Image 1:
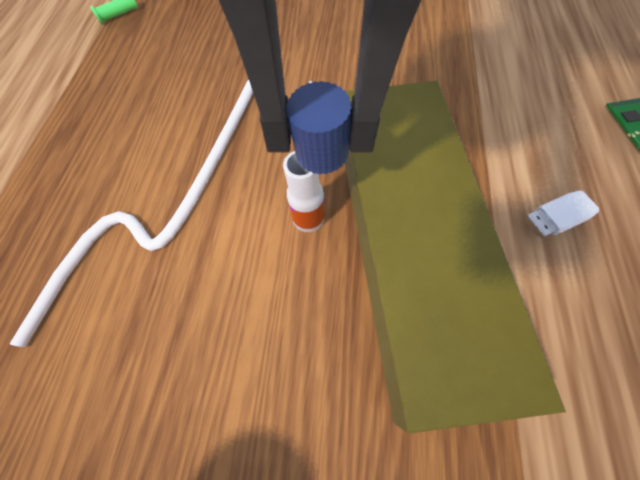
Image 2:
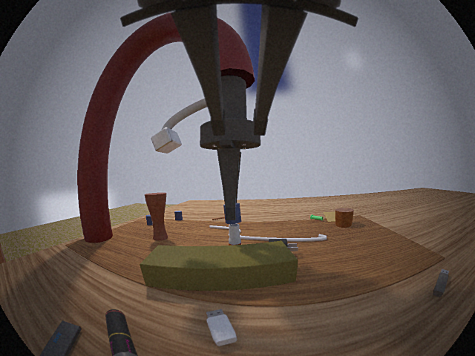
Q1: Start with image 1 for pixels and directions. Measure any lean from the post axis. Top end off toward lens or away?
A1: toward
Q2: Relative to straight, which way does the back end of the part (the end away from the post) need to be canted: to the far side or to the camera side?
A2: Far side
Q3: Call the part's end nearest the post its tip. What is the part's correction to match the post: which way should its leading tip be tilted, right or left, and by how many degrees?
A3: Left, 2 degrees
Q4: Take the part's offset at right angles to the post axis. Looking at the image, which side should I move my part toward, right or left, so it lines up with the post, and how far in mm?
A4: Left, 9.5 mm
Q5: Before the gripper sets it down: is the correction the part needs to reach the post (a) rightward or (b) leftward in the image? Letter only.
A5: b
